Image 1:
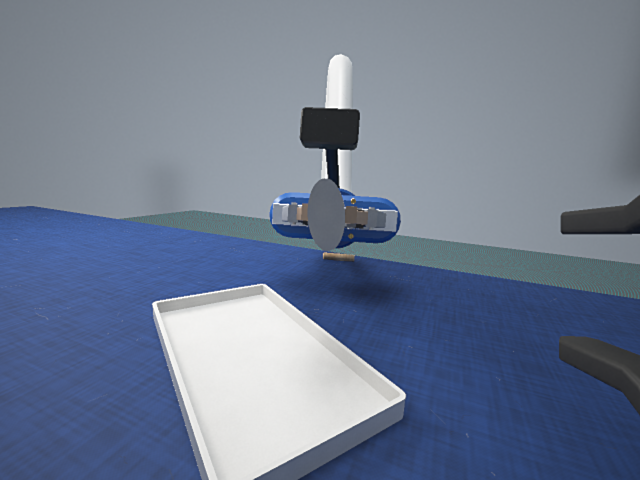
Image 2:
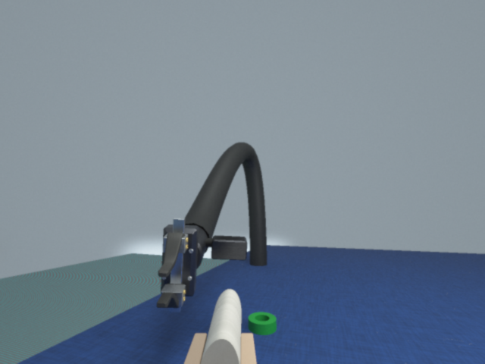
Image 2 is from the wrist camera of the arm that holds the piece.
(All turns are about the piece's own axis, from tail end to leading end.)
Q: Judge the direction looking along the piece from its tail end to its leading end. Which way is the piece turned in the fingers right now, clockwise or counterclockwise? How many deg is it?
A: 6° clockwise

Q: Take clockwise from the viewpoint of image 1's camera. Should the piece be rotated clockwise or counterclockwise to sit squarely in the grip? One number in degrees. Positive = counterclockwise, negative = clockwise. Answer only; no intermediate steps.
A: -6

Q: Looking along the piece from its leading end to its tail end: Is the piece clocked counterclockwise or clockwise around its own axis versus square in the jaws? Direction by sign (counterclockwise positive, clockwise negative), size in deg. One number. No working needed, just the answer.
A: 6
